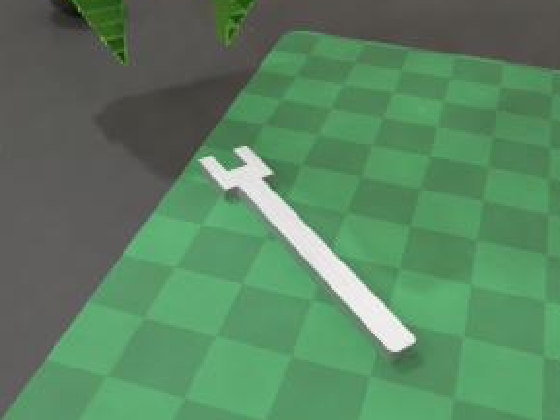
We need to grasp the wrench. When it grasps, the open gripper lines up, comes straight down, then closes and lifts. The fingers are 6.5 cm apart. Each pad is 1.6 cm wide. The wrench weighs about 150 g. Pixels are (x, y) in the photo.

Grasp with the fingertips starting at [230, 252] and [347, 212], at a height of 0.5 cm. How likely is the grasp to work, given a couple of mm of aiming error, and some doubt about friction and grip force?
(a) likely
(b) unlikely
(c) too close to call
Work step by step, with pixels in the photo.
Way in: clear.
The fingers overlap it by 0.3 cm from their tips.
Width at the pads: 1.3 cm
Once gripped, the pads press on it head-on.
Weight: about 150 g
Center of mass: [291, 232], 0.0 cm horizontally from the middle of where it's gripped
The pads can hold that.
Answer: a
